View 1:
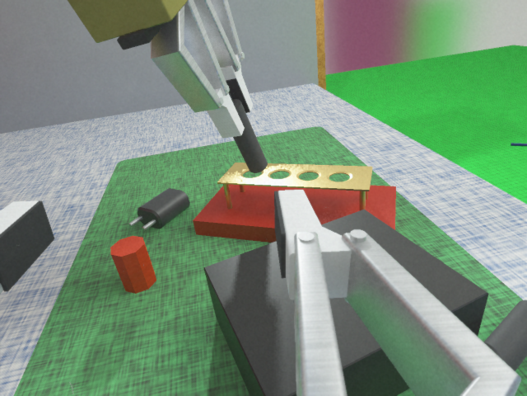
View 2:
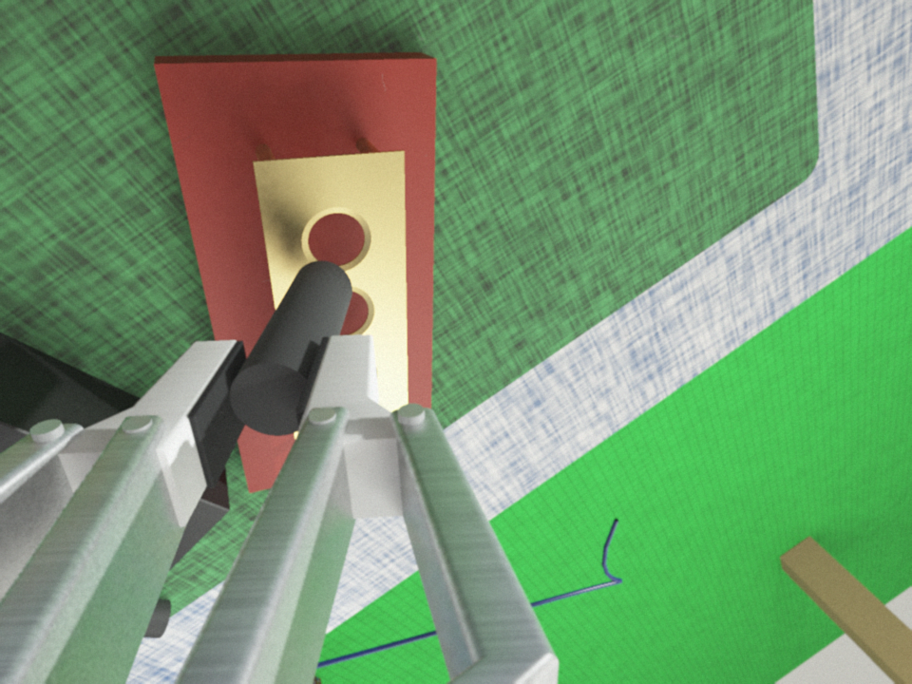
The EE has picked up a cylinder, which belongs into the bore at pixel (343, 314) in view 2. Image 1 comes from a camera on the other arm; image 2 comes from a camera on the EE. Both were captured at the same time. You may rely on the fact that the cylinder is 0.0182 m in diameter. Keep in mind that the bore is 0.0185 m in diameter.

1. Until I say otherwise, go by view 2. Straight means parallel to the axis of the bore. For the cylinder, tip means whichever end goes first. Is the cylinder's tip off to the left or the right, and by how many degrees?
The right, 17°

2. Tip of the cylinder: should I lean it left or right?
Left.

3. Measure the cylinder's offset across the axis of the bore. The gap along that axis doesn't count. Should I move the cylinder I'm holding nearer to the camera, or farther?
I should move it farther.

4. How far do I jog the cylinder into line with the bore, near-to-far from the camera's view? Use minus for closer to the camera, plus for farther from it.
+18.8 mm

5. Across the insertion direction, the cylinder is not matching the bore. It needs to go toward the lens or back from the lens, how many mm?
Back from the lens, 18.8 mm.

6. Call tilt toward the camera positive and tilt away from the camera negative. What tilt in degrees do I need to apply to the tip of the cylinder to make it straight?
+13°

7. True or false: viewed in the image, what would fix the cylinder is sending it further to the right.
True
